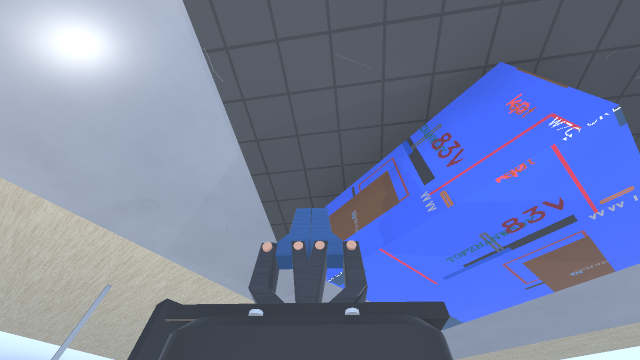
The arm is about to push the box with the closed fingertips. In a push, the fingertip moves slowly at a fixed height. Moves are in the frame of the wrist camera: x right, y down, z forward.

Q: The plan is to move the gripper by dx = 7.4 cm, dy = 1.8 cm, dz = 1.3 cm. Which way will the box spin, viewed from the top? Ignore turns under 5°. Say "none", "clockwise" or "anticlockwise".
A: none
